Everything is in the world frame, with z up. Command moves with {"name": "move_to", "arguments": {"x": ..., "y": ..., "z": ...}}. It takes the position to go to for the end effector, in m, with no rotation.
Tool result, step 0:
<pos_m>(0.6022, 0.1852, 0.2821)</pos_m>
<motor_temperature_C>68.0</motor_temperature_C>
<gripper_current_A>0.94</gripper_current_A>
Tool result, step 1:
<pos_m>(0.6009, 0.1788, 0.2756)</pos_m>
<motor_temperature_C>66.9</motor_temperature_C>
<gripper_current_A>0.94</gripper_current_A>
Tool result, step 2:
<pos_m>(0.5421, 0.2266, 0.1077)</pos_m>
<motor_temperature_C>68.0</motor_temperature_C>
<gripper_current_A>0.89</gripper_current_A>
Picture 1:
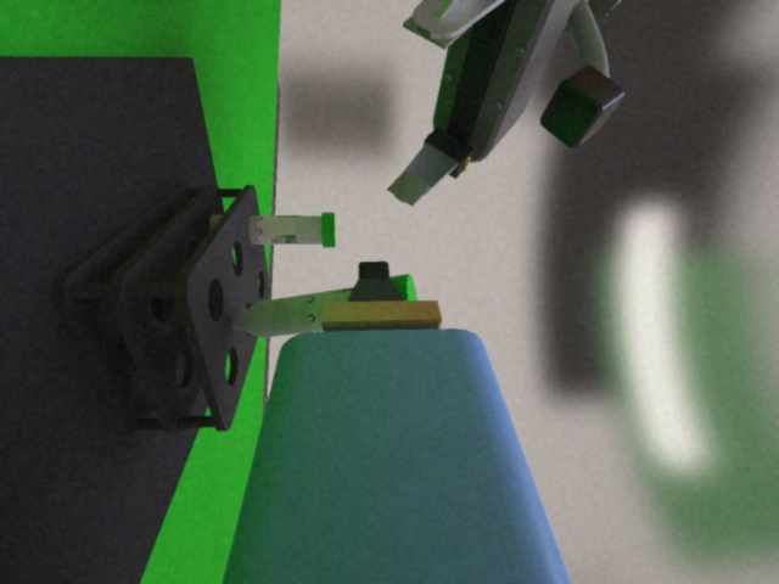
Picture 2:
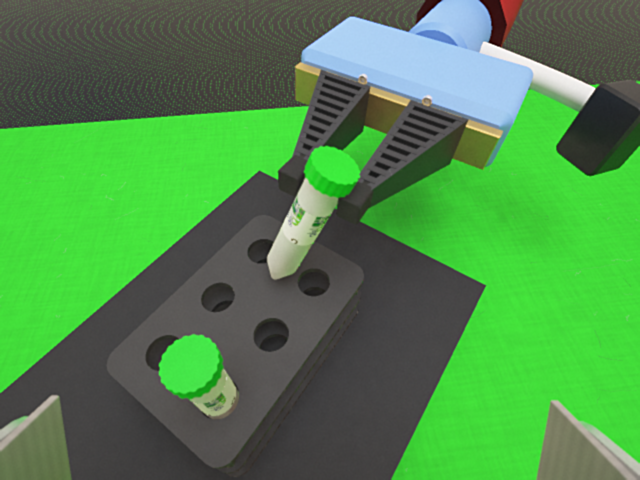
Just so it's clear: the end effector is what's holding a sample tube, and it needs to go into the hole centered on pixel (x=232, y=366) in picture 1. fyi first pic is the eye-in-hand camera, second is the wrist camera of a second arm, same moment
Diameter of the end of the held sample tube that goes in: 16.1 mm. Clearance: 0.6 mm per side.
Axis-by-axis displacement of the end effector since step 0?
(-0.0601, 0.0414, -0.1744)
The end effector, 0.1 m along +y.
{"name": "move_to", "arguments": {"x": 0.5421, "y": 0.3266, "z": 0.1077}}
